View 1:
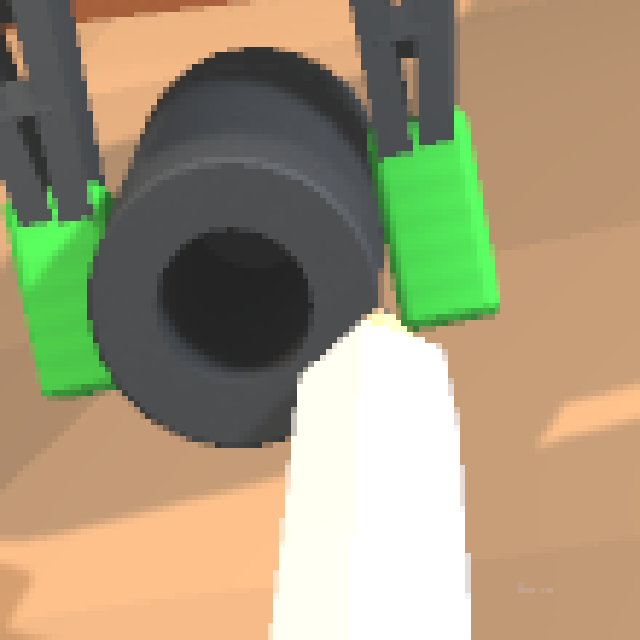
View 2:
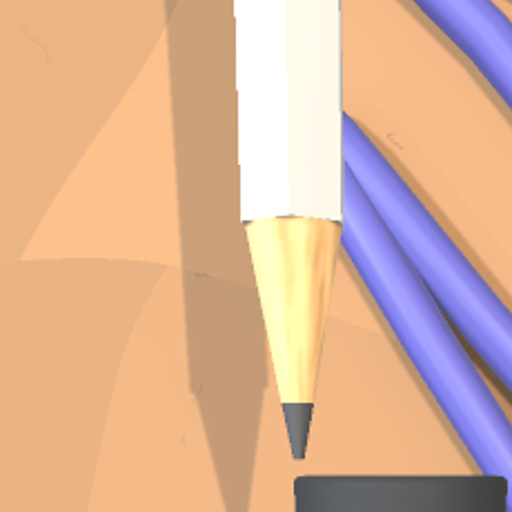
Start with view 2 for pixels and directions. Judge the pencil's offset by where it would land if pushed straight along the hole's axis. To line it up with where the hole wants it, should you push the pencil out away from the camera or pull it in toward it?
Pull in
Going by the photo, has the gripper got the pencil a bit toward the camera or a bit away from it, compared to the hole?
A bit away from the camera, 2.5 mm.
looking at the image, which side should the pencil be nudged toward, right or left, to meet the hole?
right
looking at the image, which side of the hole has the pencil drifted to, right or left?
left
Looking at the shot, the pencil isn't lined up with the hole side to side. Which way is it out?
Left
